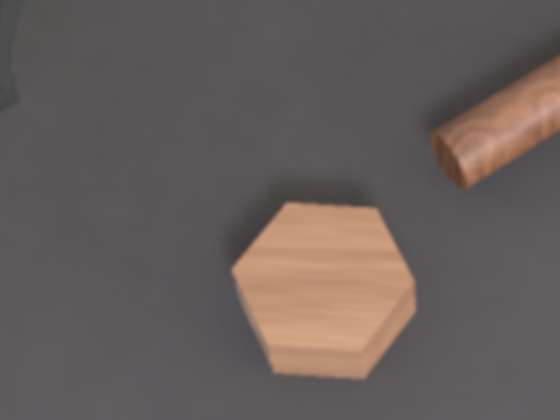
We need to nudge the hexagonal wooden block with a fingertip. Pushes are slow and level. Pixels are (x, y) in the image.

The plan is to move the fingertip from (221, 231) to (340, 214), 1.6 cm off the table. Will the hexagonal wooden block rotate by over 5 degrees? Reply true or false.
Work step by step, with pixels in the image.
In the image, it goes mostly right.
The center of mass is at (325, 290). Projected to the push's height, it's at (324, 286).
The push's line passes above the center of mass.
Pushing right, above the center of mass, turns it clockwise.
Answer: true
